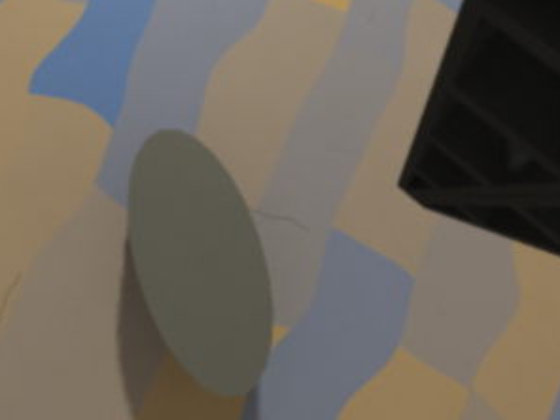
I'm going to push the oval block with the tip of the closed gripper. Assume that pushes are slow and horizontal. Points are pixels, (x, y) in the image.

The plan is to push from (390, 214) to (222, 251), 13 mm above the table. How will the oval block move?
It slides along with almost no turn.
